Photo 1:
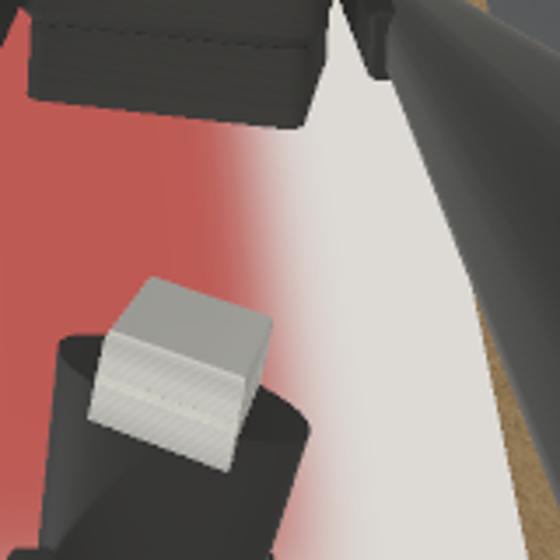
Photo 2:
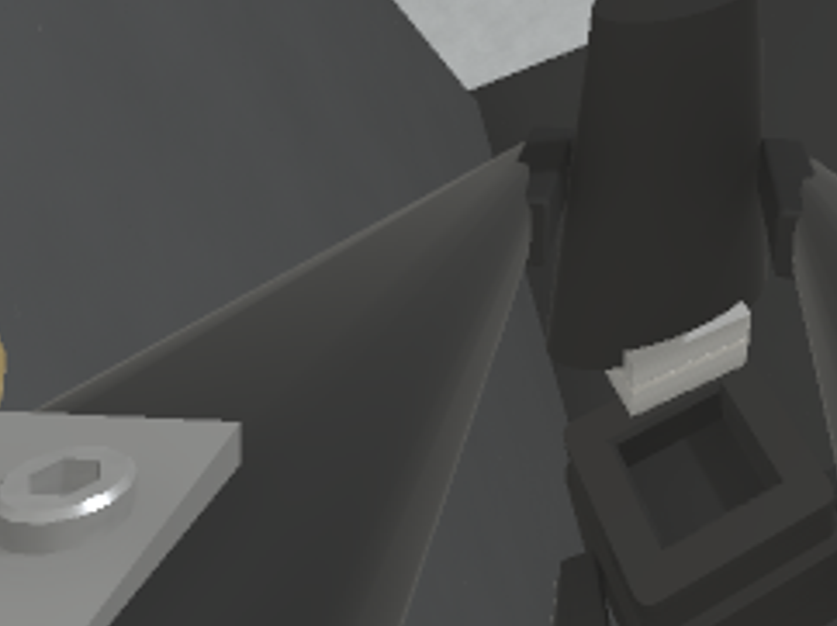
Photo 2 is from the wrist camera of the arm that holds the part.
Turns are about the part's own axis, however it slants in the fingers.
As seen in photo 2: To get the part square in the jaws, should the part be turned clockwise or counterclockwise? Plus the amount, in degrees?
Clockwise, 30.9 degrees
